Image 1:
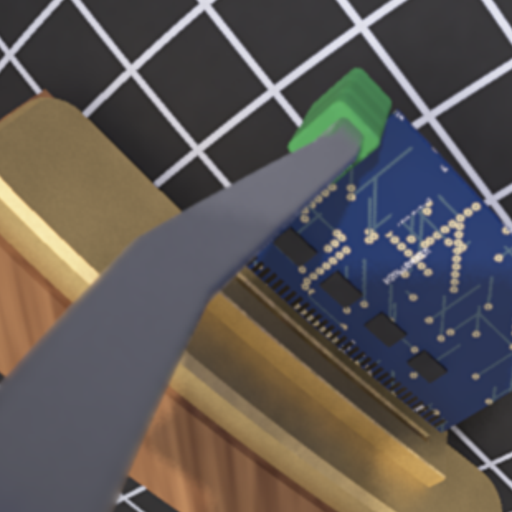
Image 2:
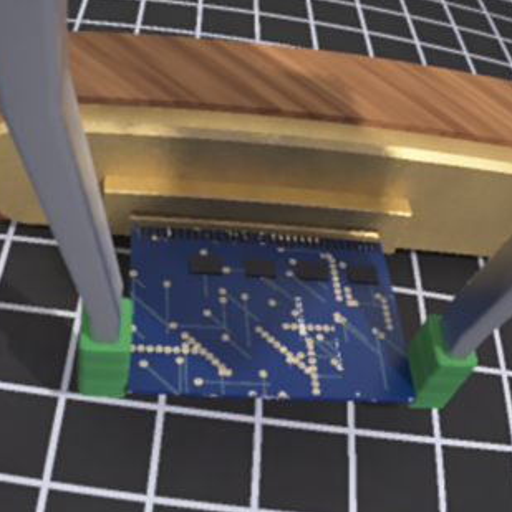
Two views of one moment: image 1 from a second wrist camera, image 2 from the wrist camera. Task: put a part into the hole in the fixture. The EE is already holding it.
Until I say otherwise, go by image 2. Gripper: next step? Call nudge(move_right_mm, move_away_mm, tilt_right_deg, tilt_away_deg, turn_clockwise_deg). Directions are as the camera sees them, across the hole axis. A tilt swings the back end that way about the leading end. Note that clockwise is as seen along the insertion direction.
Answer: nudge(0.2, 0.0, 0, 0, 0)
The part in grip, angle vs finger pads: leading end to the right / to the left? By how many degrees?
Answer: 0°
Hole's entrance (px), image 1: (330, 357)
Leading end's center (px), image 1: (342, 349)
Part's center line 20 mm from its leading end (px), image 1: (404, 305)
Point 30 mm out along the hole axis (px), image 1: (424, 291)
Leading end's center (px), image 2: (259, 234)
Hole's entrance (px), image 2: (259, 223)
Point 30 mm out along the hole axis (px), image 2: (269, 312)
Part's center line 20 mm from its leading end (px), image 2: (267, 293)
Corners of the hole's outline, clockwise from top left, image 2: (135, 212), (375, 230), (373, 235), (135, 217)
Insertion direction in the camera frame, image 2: [0.05, -0.82, 0.56]
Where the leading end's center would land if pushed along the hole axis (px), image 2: (258, 223)
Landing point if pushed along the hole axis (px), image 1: (330, 358)
